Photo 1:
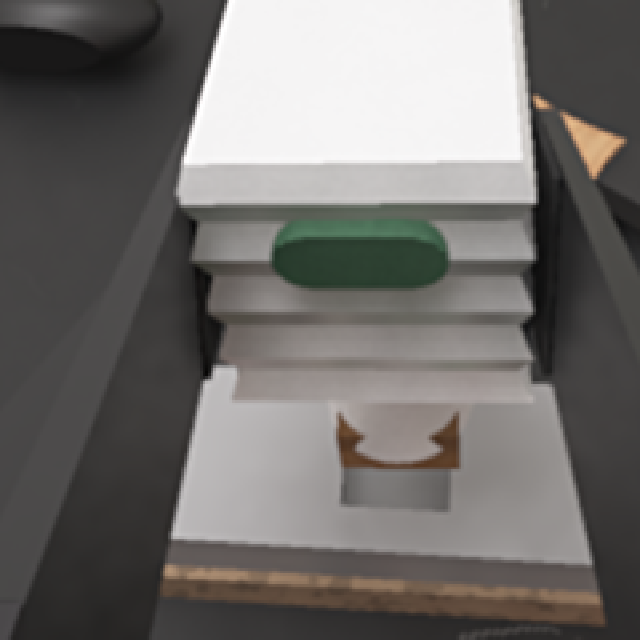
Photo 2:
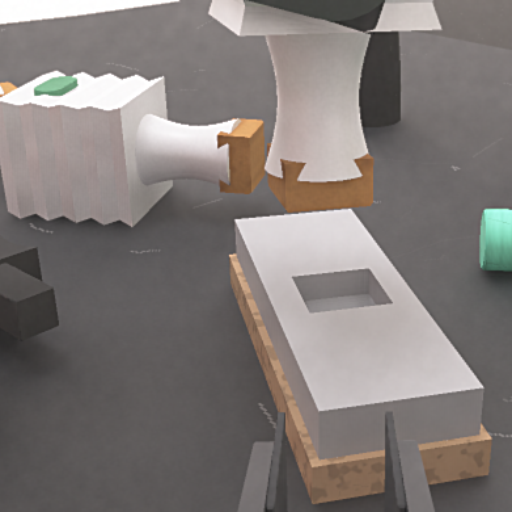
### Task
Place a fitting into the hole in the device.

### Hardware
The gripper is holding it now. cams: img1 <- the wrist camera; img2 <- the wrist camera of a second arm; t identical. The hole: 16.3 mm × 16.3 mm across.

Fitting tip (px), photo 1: [403, 416]
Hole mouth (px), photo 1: [397, 455]
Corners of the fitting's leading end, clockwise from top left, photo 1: [354, 367], [456, 367], [457, 469], [345, 468]
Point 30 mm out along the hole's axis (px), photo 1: [398, 345]
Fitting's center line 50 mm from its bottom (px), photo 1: [375, 171]
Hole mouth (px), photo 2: [340, 289]
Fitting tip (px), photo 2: [319, 197]
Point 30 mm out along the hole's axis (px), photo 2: [341, 140]
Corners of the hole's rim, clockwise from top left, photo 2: [291, 276], [369, 268], [393, 303], [309, 313]
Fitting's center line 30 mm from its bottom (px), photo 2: [317, 27]
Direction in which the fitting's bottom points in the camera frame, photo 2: [0.00, 0.92, 0.40]
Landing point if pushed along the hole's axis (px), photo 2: [319, 294]
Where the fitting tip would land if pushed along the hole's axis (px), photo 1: [401, 484]

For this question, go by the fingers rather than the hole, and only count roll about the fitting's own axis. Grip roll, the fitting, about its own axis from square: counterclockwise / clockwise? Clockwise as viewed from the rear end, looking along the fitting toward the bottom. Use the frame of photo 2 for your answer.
Clockwise

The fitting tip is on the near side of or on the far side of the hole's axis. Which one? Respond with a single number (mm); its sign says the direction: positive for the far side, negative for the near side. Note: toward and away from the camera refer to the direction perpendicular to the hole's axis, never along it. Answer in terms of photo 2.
-2.0

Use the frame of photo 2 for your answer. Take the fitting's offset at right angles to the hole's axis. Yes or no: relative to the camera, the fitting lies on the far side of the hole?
No

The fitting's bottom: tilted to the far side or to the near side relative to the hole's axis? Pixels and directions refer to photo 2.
Near side

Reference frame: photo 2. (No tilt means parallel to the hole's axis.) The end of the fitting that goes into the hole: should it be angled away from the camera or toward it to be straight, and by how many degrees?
Away from the camera, 4°

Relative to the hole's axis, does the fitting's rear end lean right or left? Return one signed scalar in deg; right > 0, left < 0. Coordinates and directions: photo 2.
0

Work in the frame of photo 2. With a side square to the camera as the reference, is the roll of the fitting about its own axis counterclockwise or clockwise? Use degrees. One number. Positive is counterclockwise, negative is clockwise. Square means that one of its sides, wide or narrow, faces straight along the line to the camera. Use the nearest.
14

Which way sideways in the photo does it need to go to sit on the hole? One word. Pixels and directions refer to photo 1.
left

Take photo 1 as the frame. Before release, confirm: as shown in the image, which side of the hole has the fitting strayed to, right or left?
Right
